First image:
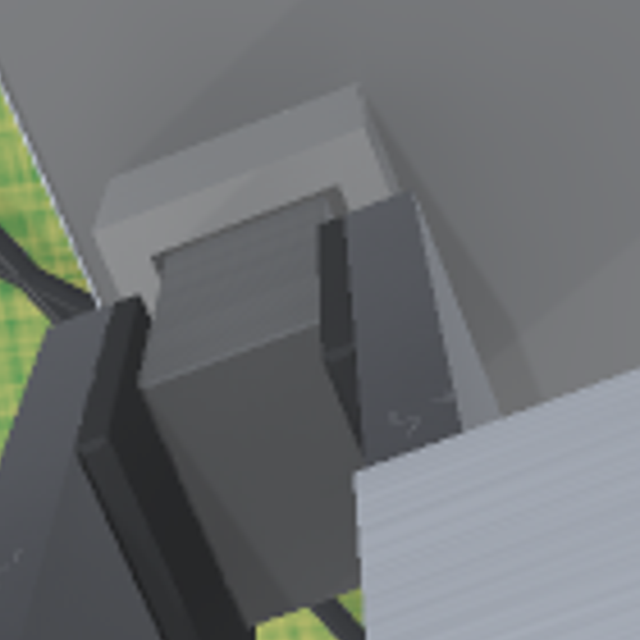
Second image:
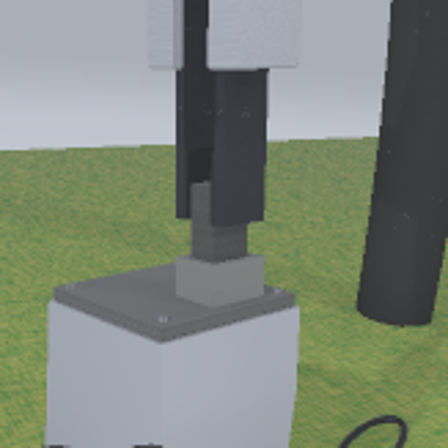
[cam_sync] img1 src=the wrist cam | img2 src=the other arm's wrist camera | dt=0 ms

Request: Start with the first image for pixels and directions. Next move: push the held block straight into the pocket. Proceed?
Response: Yes. It's lined up and straight, so push it straight in.
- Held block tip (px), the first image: (289, 331)
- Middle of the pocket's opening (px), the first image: (294, 340)
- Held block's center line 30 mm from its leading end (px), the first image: (286, 475)
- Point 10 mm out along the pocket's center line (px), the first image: (294, 383)
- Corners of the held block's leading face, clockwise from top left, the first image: (166, 255), (324, 195), (410, 406), (256, 463)
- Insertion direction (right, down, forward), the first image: [-0.01, -0.31, 0.95]
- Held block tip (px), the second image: (218, 256)
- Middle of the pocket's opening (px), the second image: (220, 256)
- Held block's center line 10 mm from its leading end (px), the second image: (219, 232)
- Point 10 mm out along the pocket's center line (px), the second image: (220, 232)
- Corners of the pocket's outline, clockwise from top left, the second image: (187, 256), (225, 249), (252, 255), (214, 263)
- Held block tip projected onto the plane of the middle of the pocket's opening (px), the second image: (218, 256)
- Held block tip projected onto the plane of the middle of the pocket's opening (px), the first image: (289, 330)
